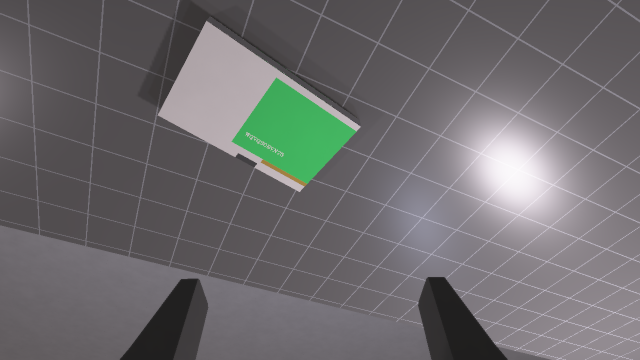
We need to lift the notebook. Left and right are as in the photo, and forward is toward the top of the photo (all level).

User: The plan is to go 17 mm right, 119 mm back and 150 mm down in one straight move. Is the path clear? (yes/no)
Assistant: yes
